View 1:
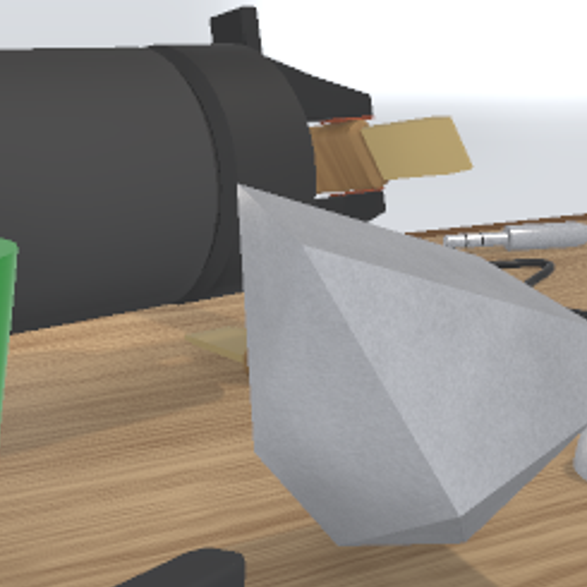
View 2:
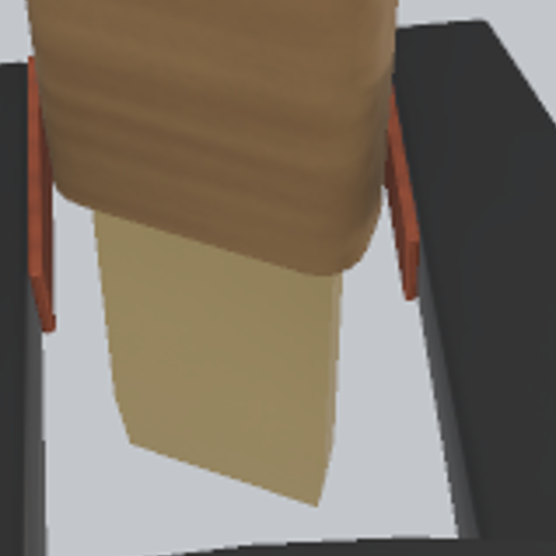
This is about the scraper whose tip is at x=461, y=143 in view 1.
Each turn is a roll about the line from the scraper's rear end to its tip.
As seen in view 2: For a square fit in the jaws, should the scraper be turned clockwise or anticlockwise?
Anticlockwise
